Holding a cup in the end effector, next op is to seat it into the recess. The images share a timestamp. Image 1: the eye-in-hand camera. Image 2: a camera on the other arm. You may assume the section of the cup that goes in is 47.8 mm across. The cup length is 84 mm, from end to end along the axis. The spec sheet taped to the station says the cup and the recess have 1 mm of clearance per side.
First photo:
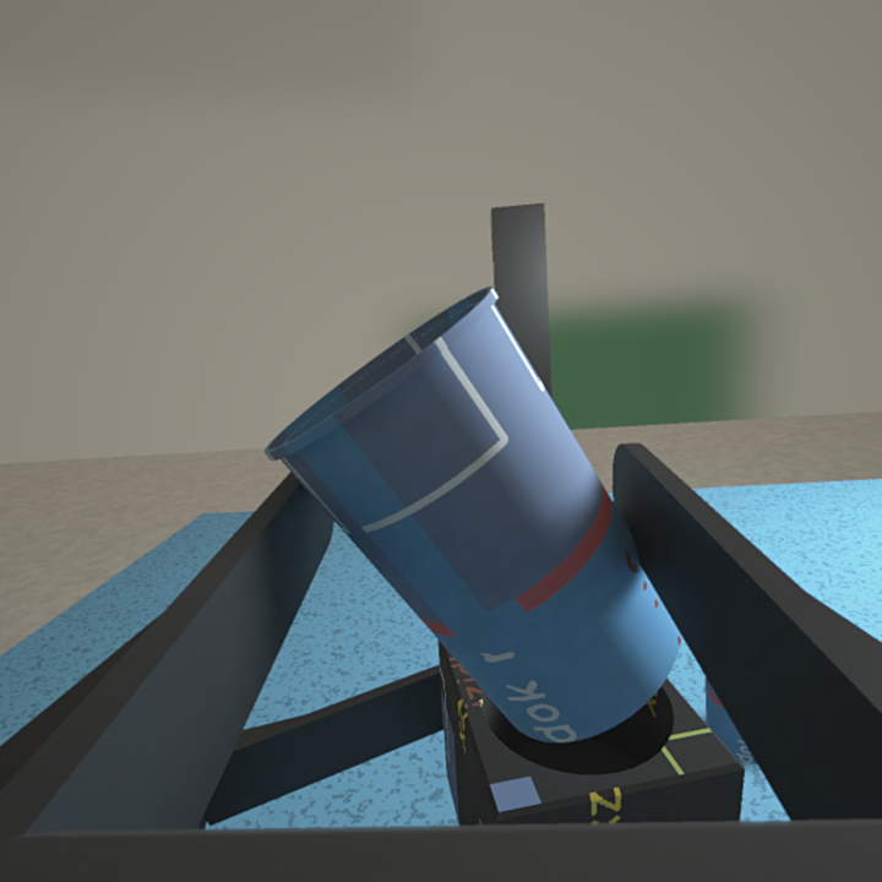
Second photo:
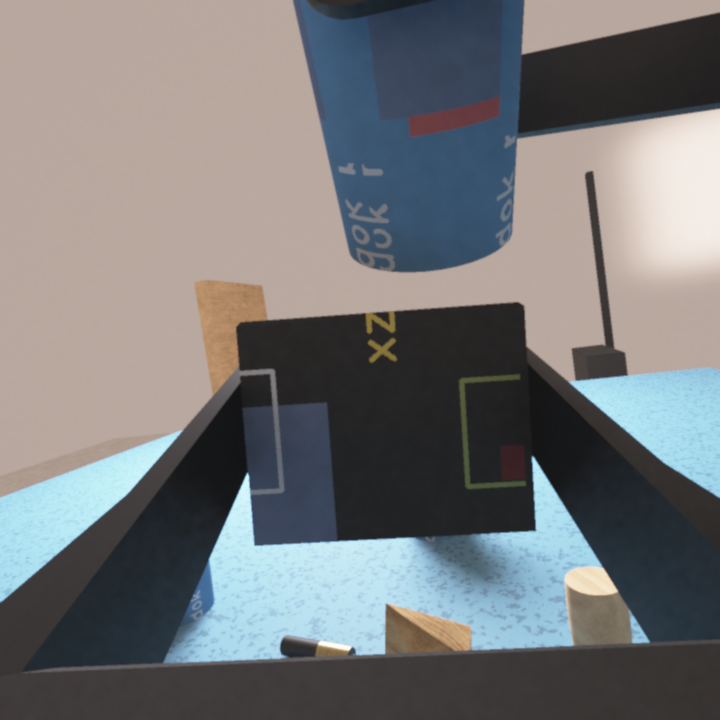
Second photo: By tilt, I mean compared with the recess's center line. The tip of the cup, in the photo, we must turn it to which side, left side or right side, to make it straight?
left
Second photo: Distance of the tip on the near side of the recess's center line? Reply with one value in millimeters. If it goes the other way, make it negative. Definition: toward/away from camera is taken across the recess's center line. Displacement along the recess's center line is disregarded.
0.9
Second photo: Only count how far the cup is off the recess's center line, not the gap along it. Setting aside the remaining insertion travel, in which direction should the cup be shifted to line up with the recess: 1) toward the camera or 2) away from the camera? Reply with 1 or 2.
2
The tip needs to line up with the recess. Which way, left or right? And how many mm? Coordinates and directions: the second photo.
left, 11.0 mm
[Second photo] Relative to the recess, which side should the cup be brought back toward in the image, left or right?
Left
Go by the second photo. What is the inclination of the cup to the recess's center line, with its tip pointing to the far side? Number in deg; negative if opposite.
31.5
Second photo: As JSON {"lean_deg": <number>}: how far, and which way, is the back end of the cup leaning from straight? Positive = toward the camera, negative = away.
{"lean_deg": 31.5}
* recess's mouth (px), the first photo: (574, 700)
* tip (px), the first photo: (585, 653)
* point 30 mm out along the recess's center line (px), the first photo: (575, 600)
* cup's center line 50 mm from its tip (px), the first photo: (469, 493)
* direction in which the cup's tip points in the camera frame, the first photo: [0.57, 0.79, 0.24]
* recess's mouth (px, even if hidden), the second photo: (395, 314)
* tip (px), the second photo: (428, 236)
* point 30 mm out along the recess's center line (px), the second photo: (389, 214)
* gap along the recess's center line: 22.2 mm
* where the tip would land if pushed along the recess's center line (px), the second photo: (432, 311)
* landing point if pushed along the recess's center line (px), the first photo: (585, 730)
